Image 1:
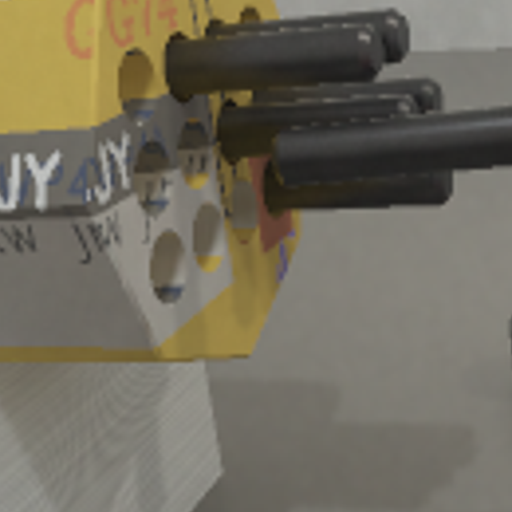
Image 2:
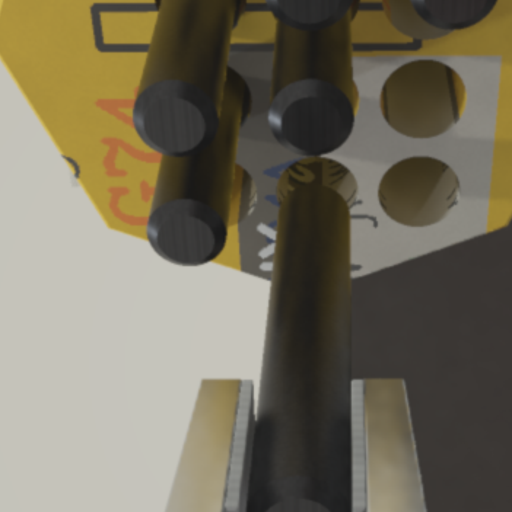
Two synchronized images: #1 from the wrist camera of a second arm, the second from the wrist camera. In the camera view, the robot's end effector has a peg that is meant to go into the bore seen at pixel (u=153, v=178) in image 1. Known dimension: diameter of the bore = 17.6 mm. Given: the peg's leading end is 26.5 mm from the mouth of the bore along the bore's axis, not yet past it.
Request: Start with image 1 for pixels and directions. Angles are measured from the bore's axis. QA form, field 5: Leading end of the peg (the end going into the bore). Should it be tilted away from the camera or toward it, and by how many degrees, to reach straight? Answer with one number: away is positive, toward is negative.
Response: 7°
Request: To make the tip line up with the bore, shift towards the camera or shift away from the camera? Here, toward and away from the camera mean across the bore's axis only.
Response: towards
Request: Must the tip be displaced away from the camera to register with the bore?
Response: no
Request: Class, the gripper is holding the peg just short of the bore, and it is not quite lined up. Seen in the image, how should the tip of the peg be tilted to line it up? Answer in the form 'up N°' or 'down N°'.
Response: up 2°
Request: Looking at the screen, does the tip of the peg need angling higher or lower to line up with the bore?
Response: Higher
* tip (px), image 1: (277, 158)
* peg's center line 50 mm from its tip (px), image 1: (492, 137)
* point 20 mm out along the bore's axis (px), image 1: (231, 174)
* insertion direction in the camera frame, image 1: [-0.94, 0.07, 0.34]
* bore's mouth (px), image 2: (317, 192)
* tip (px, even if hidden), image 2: (314, 212)
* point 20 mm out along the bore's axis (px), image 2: (316, 245)
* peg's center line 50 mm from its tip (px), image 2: (307, 350)
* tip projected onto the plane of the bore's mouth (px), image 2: (315, 144)
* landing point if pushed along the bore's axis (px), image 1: (176, 163)
